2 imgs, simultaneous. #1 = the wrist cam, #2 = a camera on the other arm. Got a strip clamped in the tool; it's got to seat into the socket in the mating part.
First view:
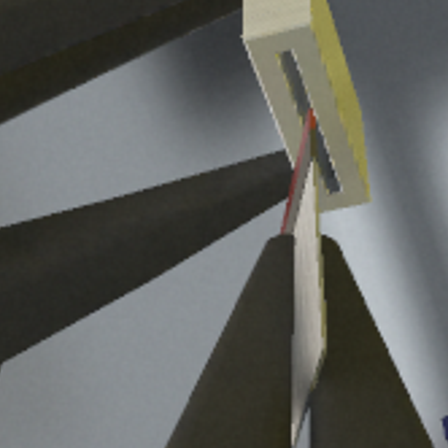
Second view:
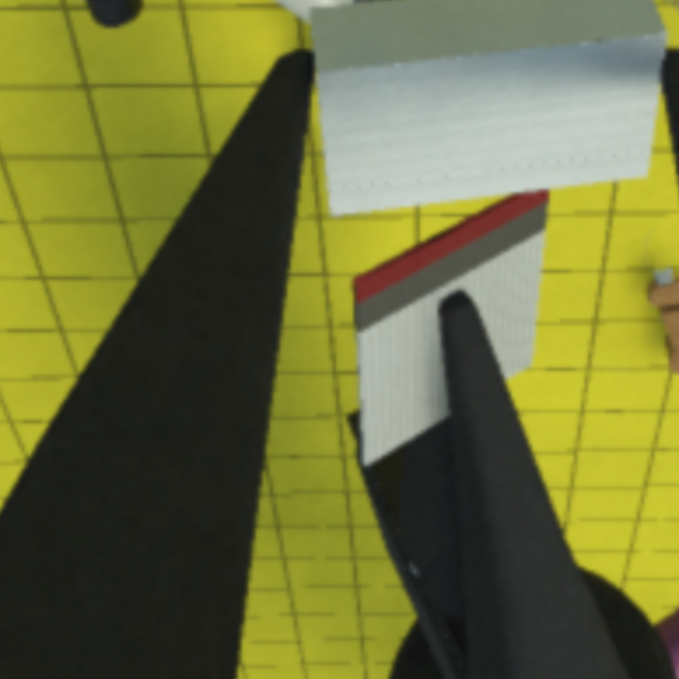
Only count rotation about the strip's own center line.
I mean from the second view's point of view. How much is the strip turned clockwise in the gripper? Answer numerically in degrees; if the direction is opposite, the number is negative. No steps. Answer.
-8
